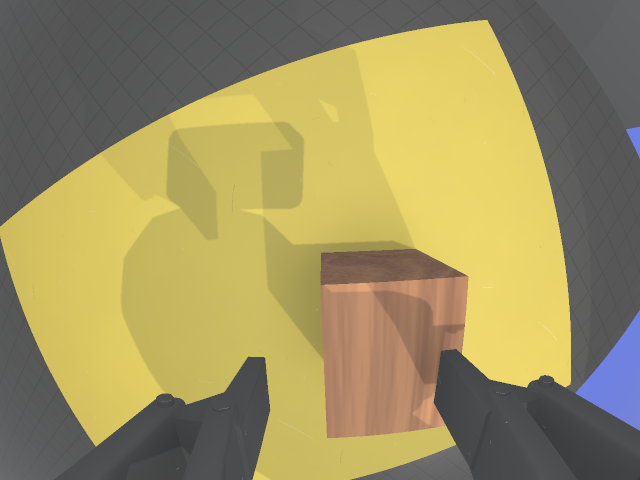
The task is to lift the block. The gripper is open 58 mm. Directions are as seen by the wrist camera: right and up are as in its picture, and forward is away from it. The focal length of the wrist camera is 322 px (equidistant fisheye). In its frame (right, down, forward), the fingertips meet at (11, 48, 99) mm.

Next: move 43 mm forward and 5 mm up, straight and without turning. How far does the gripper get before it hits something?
About 7 mm
